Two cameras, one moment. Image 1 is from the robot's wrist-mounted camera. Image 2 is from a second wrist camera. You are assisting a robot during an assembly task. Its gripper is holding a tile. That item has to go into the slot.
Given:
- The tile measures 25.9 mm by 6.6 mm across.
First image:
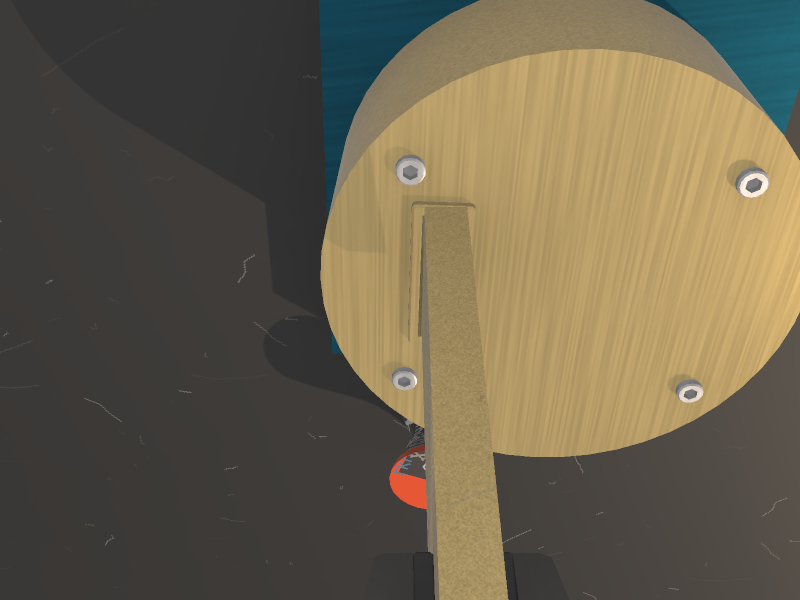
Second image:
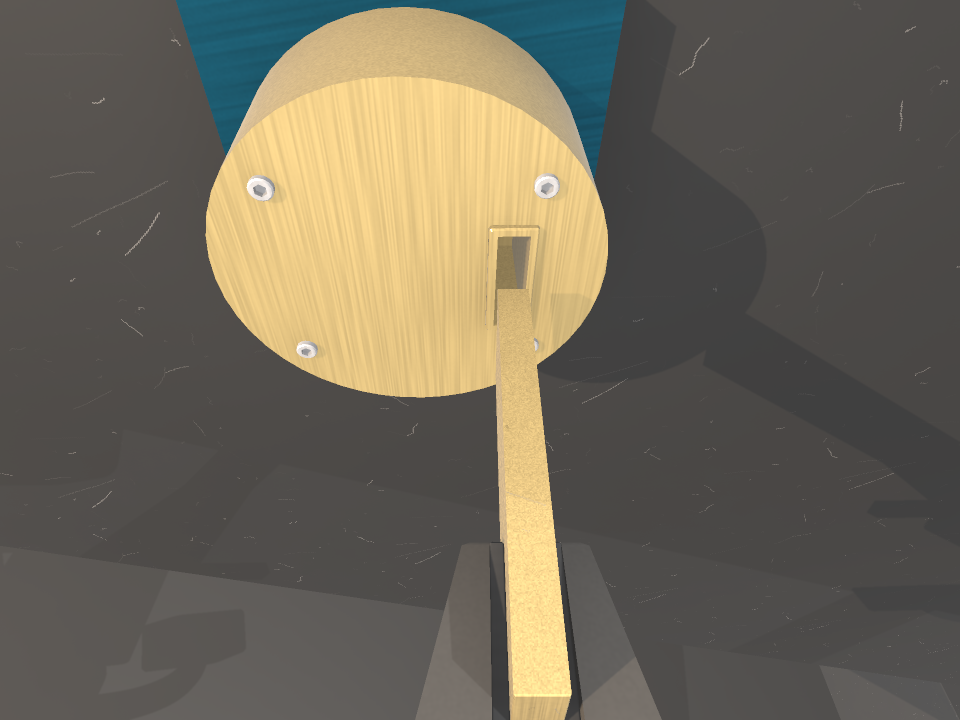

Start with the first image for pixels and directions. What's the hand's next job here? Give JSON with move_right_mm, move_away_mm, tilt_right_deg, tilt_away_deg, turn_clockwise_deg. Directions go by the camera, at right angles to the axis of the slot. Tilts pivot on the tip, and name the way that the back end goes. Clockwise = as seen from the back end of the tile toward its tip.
{"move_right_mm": -0.5, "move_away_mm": 7.8, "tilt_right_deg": -2, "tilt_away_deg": -6, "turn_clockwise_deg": 1}
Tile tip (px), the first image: x=442, y=270
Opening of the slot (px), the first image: x=439, y=279
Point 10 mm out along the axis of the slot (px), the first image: x=439, y=313
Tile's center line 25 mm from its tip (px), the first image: x=449, y=382
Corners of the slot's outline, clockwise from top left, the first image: x=422, y=215, x=464, y=216, x=455, y=338, x=417, y=336
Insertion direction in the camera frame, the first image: [0.04, -0.58, 0.81]
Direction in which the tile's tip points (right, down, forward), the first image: [0.00, -0.67, 0.75]
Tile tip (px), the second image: x=511, y=335
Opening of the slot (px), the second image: x=510, y=284
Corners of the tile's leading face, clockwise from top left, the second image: x=497, y=288, x=528, y=288, x=522, y=376, x=495, y=376
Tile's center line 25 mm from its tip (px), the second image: x=516, y=416
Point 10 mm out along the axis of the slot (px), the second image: x=514, y=314
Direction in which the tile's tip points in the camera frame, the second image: [0.00, -0.67, 0.75]
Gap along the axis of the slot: 8.7 mm
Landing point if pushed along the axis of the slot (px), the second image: x=508, y=309
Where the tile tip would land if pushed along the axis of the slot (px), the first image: x=443, y=242

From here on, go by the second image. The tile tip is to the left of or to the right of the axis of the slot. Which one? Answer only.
Left

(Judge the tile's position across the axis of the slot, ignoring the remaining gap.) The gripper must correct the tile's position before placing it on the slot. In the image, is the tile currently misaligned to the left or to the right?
To the left

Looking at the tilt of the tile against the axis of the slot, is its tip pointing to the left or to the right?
Right

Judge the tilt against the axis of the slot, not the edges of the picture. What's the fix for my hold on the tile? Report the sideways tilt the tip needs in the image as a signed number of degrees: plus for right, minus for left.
-2°

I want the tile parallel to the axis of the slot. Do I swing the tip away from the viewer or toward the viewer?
Toward
